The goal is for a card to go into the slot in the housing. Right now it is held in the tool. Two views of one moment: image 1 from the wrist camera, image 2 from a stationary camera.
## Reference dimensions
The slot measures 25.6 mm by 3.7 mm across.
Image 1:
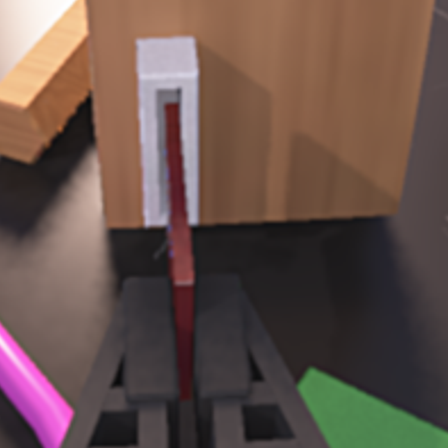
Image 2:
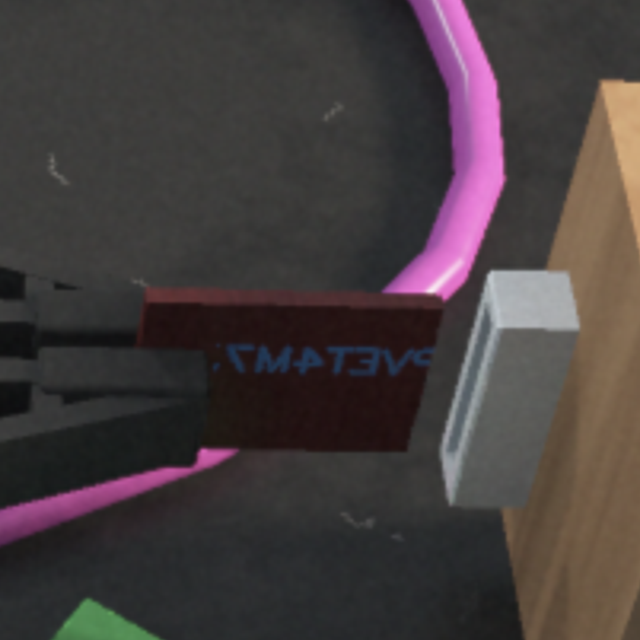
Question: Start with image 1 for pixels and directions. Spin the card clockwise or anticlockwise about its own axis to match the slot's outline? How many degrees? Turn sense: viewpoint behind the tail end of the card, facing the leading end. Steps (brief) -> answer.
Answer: Across its leading end, its midline runs from (165, 166) to (180, 166)
Matched to the slot, that would run from (165, 166) to (180, 166)
So it's rolled about 0°
=> 0°
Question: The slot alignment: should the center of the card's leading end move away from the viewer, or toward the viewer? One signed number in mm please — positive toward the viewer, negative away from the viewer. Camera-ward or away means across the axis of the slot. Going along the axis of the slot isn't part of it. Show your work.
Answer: Image 1: leading end at (172, 166), slot at (170, 155)
Image 2: leading end at (425, 375), slot at (467, 391)
Let g be the gap along the axis, d the offset away from image 1's camera, and s the offset to the right in image 1
s ≈ 0.3 mm
In image 1 it looks 1.6 mm out along the axis: 0.67 g + 0.74 d = 1.6
In image 2 it looks 4.7 mm out along the axis: 0.97 g + 0.16 d - 0.15 s = 4.7
Solving: g = 5.3 mm, d = -2.7 mm
=> -2.7
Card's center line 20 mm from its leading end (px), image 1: (179, 272)
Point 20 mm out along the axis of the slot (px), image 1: (176, 256)
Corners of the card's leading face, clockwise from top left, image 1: (163, 102), (179, 101), (180, 224), (167, 225)
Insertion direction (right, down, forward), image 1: [0.00, -0.67, 0.75]
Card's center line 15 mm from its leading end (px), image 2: (289, 372)
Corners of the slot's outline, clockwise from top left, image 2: (487, 300), (491, 325), (449, 478), (445, 452)
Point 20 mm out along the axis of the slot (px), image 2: (288, 387)
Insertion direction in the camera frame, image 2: [0.99, 0.02, 0.13]
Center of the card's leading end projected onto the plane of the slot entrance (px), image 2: (472, 376)
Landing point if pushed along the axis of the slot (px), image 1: (171, 142)
